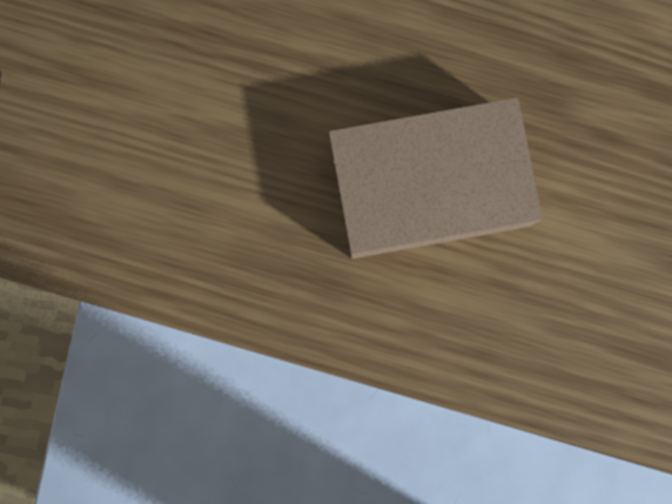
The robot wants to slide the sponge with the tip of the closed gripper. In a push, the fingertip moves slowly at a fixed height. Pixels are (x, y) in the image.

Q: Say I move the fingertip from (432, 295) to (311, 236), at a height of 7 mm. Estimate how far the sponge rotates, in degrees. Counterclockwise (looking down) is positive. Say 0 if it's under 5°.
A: -17

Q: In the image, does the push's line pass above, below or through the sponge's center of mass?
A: Below it
